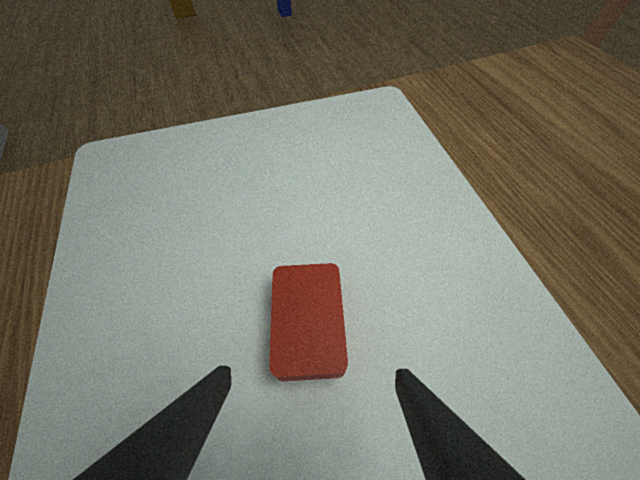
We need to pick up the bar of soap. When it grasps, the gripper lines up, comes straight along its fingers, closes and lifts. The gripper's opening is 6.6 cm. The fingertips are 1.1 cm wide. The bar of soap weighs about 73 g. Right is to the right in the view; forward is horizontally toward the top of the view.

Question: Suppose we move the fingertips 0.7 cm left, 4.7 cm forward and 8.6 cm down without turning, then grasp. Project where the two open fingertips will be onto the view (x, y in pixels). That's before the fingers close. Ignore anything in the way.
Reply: (262, 323) and (353, 324)

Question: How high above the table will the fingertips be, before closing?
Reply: 1.2 cm

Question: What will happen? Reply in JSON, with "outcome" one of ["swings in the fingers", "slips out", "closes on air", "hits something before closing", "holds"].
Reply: {"outcome": "holds"}

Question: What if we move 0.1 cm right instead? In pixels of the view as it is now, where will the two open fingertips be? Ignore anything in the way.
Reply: (233, 376) and (397, 379)

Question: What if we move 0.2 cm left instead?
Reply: (227, 376) and (391, 379)

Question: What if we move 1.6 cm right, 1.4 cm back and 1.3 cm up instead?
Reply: (262, 416) and (457, 420)
